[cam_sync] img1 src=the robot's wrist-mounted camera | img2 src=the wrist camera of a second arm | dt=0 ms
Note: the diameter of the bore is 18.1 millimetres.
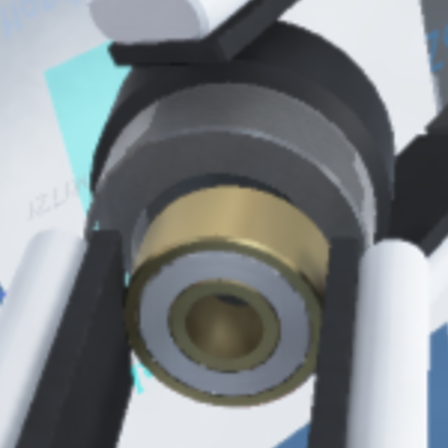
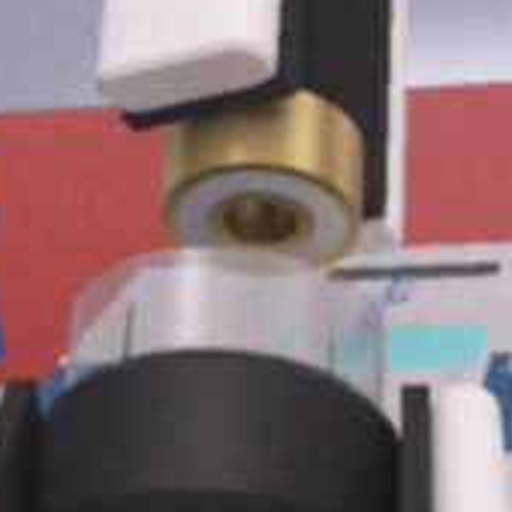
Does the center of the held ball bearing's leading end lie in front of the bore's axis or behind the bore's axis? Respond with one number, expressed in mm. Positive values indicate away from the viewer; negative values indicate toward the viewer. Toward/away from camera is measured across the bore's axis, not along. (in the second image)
-3.6

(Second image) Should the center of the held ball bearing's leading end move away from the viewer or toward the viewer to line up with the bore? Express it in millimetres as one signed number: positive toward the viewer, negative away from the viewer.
-3.6

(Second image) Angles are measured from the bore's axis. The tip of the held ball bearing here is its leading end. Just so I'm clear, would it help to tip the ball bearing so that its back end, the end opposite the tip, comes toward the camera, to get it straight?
Yes

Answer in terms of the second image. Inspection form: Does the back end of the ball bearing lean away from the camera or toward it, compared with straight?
The back end leans 2° away from the camera.
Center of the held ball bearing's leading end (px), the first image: (238, 274)
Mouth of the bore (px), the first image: (226, 258)
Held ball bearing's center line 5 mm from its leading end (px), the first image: (230, 305)
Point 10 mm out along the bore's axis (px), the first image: (213, 316)
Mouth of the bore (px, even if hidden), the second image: (230, 326)
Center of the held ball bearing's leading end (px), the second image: (261, 223)
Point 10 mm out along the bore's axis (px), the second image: (236, 229)
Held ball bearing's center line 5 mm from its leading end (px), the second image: (263, 176)
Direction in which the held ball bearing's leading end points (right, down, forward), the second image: [-0.01, 0.91, -0.41]
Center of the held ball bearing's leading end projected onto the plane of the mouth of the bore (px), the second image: (256, 308)
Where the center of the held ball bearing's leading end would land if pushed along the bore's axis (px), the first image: (248, 226)

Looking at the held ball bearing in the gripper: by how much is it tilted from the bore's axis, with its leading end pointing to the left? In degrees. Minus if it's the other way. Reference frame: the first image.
-1

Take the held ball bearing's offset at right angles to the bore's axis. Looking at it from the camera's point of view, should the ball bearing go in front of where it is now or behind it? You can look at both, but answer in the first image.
behind

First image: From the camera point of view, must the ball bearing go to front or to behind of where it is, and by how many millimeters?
To behind, 4.0 mm
